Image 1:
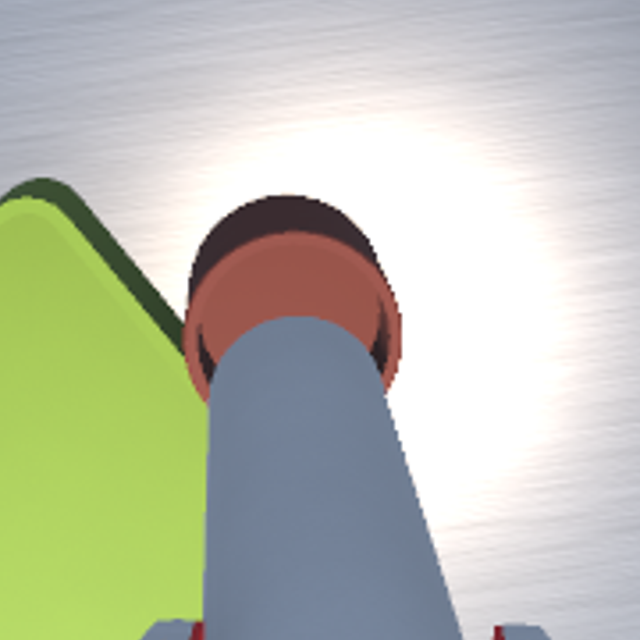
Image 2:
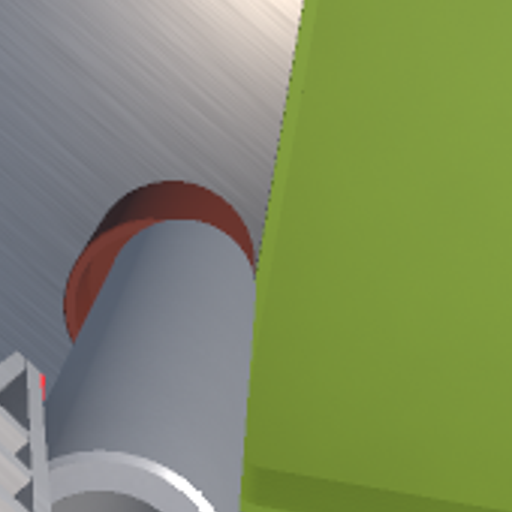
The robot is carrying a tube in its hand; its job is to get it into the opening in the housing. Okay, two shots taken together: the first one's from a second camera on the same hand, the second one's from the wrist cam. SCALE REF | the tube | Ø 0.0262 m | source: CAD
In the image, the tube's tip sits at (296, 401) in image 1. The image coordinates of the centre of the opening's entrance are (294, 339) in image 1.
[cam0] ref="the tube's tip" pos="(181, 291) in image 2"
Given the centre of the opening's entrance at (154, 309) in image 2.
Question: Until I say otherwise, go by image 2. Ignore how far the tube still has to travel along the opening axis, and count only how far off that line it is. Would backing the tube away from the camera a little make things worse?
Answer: No

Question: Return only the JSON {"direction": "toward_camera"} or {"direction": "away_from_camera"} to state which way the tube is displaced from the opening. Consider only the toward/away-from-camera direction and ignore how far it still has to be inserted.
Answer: {"direction": "toward_camera"}

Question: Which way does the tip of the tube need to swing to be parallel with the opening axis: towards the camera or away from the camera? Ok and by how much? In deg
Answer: 1° towards

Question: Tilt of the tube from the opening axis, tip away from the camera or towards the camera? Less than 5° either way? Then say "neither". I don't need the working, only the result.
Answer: neither
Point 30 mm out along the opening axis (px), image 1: (302, 390)
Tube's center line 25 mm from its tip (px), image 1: (304, 455)
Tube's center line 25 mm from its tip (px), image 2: (171, 329)
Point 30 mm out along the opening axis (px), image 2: (135, 359)
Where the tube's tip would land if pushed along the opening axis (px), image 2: (184, 282)
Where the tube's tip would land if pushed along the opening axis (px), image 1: (294, 389)
